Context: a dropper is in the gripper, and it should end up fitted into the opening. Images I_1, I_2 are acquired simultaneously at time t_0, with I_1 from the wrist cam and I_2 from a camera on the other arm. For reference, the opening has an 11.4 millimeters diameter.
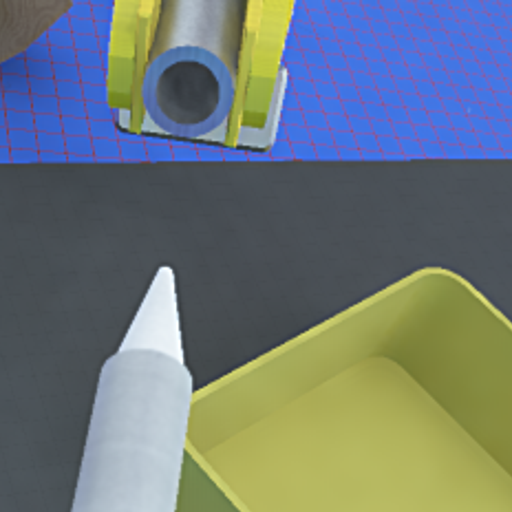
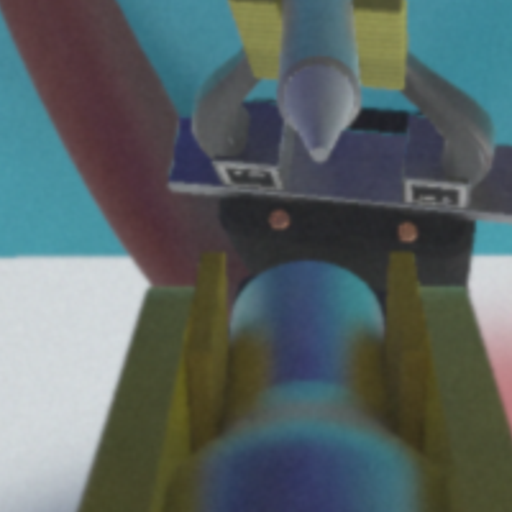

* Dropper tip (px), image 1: x=165, y=272
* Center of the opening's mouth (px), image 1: x=187, y=93
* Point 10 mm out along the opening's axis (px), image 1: x=181, y=128
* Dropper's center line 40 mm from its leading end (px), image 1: x=127, y=486
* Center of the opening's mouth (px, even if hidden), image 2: x=306, y=328
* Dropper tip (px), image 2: x=319, y=154
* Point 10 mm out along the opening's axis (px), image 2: x=307, y=282
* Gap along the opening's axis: 0.0443 m
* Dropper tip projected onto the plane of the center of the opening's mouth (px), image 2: x=323, y=320
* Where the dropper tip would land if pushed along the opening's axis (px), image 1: x=196, y=100
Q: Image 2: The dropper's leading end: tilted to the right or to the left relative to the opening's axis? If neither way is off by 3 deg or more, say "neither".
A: neither
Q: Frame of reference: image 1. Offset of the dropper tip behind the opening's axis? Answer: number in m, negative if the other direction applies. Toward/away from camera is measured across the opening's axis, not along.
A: 0.0009
